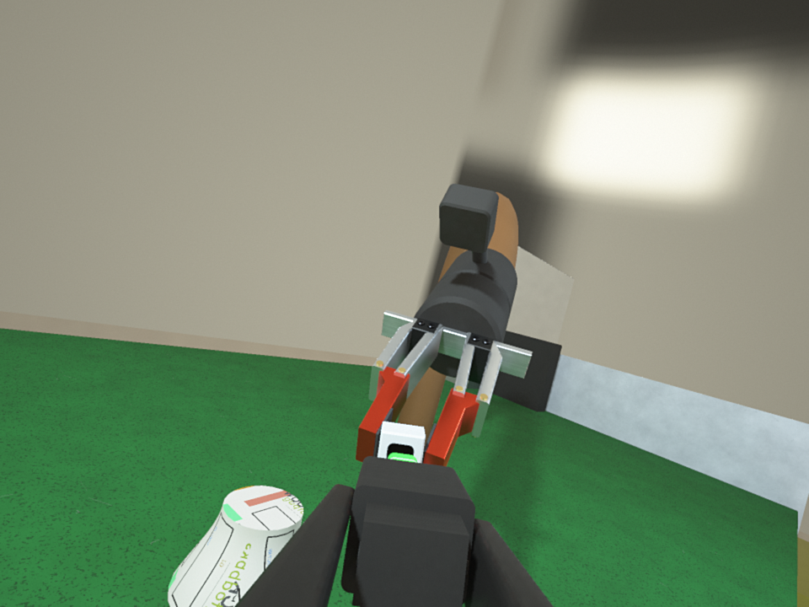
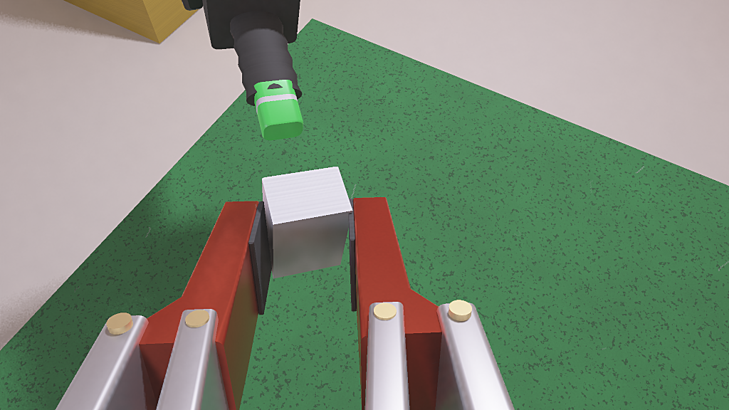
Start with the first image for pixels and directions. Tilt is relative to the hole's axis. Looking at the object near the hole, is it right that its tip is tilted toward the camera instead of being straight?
No
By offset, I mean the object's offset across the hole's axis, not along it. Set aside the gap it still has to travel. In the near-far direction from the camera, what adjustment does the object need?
Move it farther from the camera.
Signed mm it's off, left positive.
-0.8 mm
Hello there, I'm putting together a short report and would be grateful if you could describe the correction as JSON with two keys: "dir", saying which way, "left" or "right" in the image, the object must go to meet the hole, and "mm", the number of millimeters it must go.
{"dir": "left", "mm": 0.8}
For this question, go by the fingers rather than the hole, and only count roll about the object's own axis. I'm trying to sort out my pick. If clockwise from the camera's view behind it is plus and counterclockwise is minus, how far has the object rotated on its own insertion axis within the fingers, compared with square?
-6°
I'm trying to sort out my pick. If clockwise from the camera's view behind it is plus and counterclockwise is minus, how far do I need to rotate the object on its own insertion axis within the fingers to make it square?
6°
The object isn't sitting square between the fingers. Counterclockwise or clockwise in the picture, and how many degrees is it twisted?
Counterclockwise, 6°
